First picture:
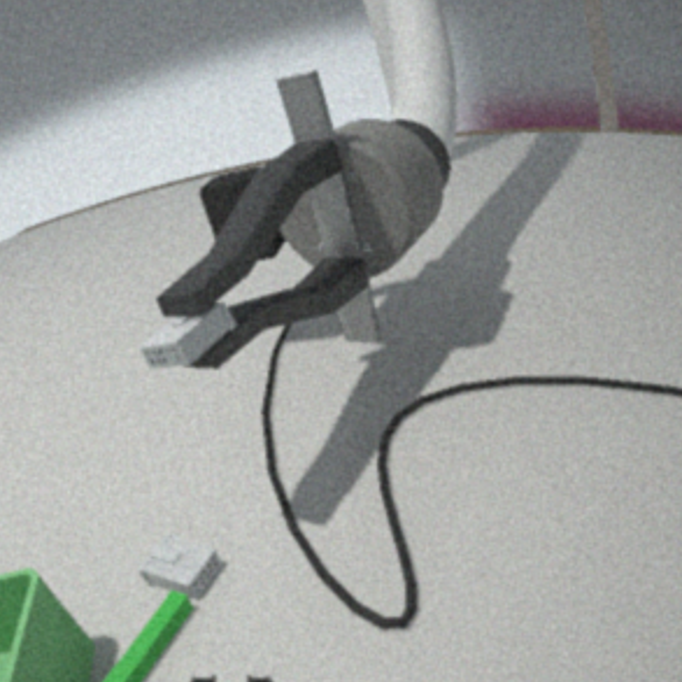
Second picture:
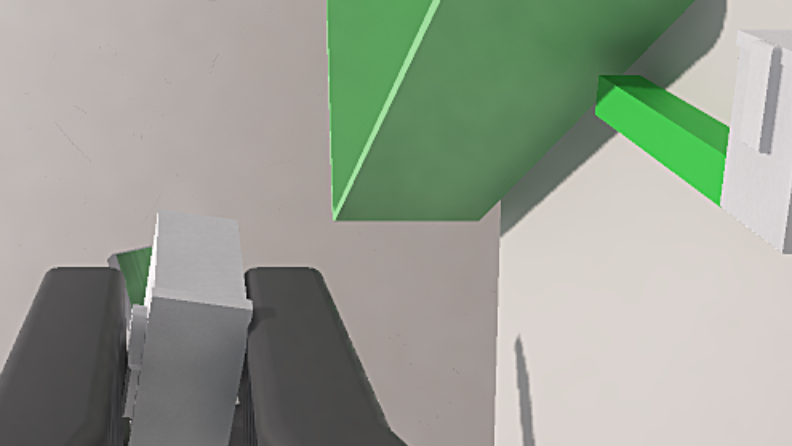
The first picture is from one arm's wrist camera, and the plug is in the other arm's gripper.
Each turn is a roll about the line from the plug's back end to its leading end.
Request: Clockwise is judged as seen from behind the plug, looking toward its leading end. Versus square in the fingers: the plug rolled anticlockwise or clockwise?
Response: clockwise
